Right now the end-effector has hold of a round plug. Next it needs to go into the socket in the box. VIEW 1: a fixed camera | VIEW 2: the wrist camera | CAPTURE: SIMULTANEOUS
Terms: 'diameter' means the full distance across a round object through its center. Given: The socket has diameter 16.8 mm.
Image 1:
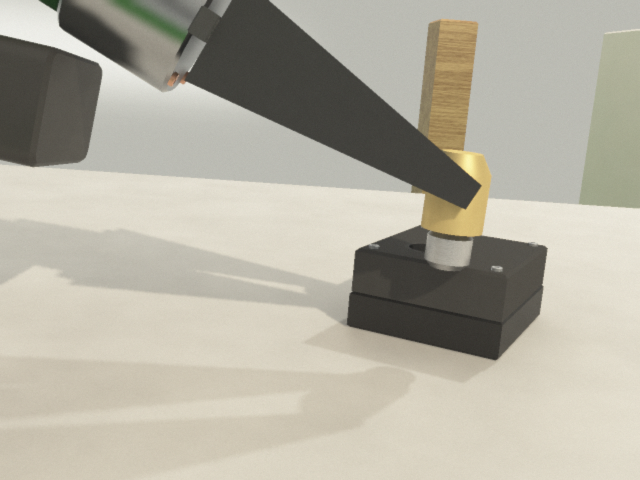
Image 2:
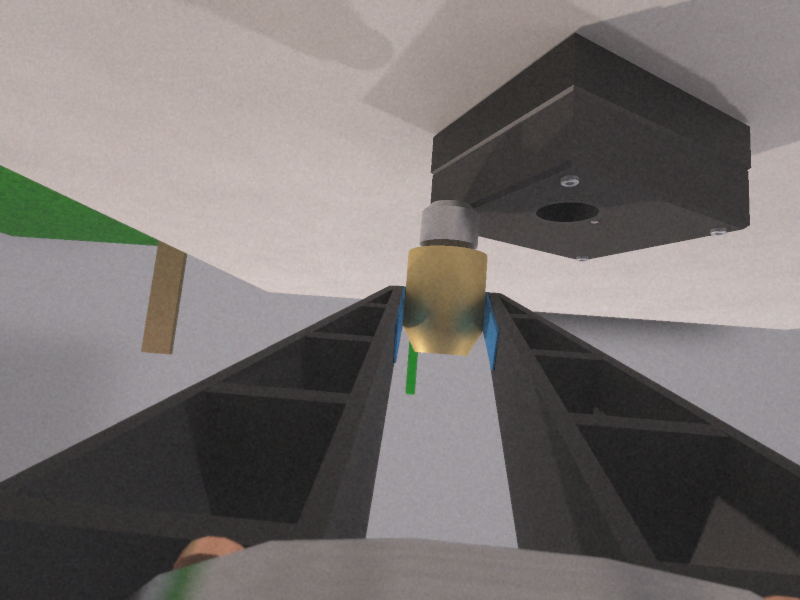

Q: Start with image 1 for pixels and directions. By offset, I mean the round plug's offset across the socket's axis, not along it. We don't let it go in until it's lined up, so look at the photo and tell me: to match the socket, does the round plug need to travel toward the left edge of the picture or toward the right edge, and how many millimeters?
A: Toward the left edge, 6.8 mm

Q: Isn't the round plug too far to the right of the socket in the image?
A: Yes

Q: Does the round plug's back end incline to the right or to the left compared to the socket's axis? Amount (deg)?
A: right, 2°

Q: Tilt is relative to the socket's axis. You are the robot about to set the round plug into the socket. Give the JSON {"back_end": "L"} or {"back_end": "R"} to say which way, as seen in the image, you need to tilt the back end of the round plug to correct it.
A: {"back_end": "L"}

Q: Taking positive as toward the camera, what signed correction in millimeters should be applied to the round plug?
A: -31.8 mm

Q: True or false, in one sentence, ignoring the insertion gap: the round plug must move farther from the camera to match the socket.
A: True, it must move farther from the camera.
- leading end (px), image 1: (445, 267)
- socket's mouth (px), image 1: (429, 248)
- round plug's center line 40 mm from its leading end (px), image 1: (462, 157)
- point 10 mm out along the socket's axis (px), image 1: (432, 224)
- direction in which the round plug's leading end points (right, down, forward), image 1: [-0.11, 0.97, 0.21]
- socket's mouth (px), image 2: (566, 212)
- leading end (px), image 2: (451, 206)
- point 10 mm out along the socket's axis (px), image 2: (565, 247)
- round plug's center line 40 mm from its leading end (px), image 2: (441, 347)
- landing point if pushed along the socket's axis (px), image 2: (451, 205)
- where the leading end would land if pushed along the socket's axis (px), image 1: (445, 267)
